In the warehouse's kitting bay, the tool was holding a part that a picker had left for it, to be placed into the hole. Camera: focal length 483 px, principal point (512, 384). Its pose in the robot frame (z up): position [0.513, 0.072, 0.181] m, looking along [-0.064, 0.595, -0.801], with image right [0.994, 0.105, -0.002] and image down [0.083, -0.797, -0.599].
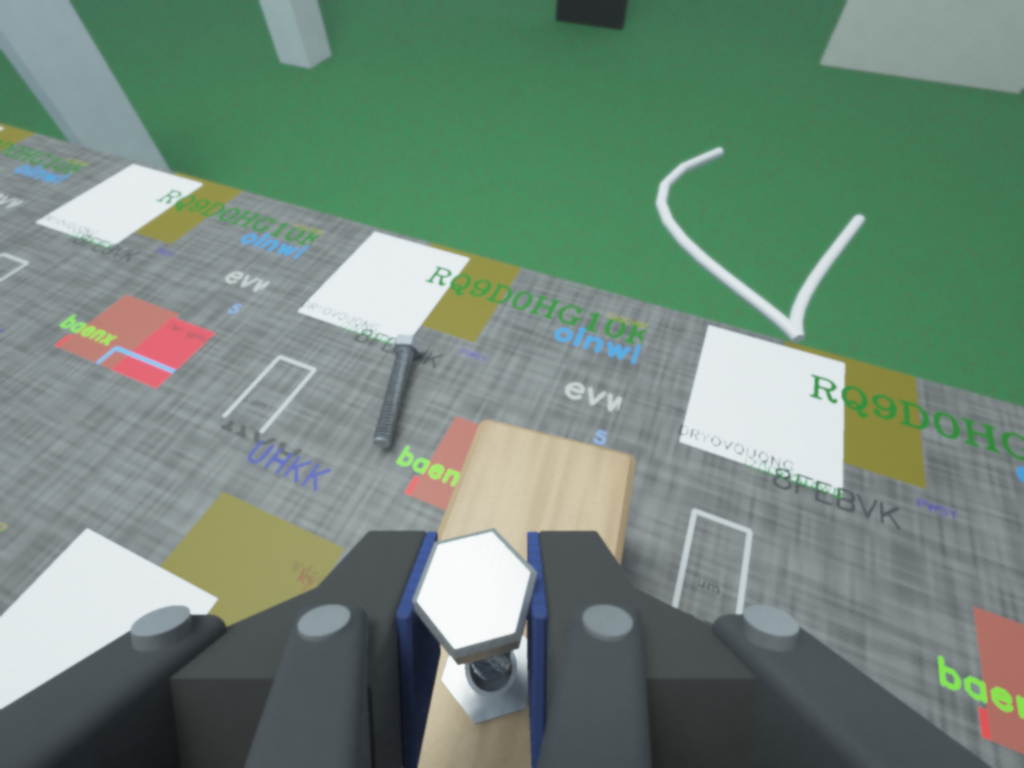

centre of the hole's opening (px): (490, 665)
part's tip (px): (491, 659)
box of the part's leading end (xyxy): [473, 638, 510, 680]
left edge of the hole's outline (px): (468, 665)
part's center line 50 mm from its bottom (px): (477, 600)
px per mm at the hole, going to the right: 4.7
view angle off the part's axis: 7 degrees
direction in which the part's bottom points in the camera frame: [0.00, 0.60, 0.80]
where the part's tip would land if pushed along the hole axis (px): (492, 663)

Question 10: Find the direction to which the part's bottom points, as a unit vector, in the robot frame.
[0.00, 0.00, -1.00]

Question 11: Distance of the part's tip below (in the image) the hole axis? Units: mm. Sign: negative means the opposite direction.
0

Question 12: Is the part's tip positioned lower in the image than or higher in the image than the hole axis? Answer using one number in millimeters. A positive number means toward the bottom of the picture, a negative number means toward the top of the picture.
0

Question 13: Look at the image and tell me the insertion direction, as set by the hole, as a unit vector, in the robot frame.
[0.00, 0.00, -1.00]

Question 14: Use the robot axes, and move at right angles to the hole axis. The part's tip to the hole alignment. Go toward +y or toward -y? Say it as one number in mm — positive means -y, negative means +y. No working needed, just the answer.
0

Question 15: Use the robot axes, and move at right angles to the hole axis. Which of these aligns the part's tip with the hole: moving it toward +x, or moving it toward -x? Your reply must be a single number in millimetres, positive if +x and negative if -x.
0

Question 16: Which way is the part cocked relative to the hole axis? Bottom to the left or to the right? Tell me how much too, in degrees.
0 degrees
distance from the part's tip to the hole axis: 1 mm
